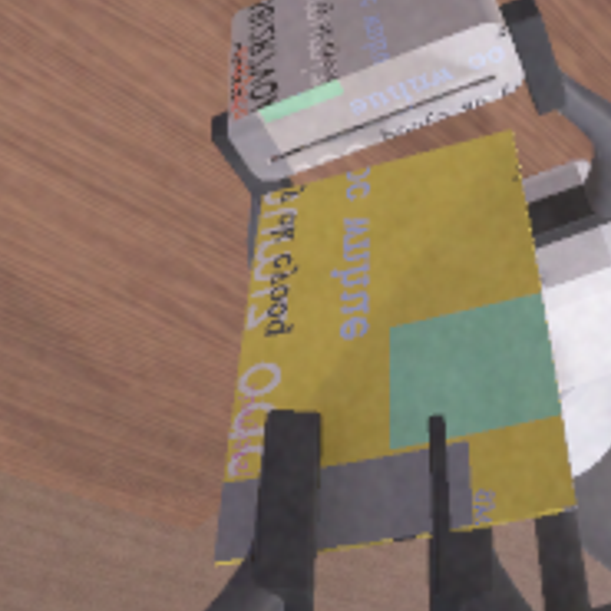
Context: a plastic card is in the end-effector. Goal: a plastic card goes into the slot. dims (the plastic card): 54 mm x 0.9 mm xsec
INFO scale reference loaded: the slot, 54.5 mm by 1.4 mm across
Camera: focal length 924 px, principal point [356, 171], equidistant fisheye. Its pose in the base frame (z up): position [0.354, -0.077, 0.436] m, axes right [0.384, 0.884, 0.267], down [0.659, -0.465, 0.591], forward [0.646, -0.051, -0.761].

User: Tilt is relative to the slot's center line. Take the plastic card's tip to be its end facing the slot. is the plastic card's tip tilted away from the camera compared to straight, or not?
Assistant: yes
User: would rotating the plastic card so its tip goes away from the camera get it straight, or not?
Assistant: no
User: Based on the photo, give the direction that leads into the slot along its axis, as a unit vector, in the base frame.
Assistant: [0.00, 0.19, -0.98]
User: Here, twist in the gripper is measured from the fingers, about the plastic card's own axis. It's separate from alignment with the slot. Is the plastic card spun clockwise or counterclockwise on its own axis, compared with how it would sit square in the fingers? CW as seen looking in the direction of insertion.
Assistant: Counterclockwise
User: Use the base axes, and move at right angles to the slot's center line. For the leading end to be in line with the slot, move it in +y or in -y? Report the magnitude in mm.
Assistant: 0.1 mm -y
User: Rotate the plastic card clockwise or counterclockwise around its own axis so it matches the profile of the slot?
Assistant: Counterclockwise
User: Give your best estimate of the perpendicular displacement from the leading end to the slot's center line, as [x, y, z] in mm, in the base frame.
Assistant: [3.4, -0.1, 0.0]
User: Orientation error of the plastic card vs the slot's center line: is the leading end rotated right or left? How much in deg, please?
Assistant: 6° right
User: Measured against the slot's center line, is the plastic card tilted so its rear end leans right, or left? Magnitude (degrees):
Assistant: 6° left
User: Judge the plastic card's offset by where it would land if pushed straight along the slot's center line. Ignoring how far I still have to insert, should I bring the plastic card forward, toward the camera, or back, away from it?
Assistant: I should bring it back.
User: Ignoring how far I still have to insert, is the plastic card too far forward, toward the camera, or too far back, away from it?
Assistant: It's too far forward.
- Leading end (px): [384, 164]
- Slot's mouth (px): [380, 120]
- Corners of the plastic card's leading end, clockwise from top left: [269, 192], [504, 130], [505, 133], [270, 196]
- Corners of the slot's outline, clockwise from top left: [272, 158], [490, 76], [492, 81], [275, 162]
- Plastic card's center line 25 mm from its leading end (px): [385, 247]
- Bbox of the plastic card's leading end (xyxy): [269, 130, 505, 196]
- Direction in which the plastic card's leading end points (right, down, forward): [0.02, -0.62, 0.78]
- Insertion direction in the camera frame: [-0.09, -0.67, 0.74]
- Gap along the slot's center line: 18.2 mm
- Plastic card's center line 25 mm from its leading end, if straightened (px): [399, 253]
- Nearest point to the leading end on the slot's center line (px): [390, 175]
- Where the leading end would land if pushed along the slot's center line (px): [375, 109]
